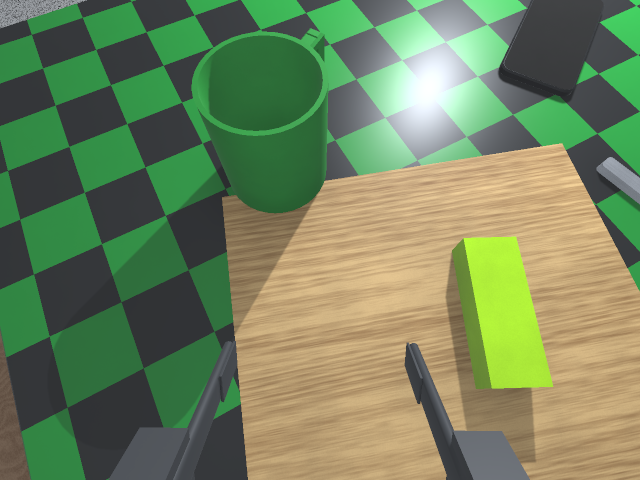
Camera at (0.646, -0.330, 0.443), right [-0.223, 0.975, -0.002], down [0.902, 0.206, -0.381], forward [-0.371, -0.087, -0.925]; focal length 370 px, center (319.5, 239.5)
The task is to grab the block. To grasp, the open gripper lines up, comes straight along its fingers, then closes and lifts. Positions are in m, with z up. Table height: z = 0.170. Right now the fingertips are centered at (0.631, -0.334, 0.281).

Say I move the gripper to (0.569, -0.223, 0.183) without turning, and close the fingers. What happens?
It's held firmly, and lifts cleanly.
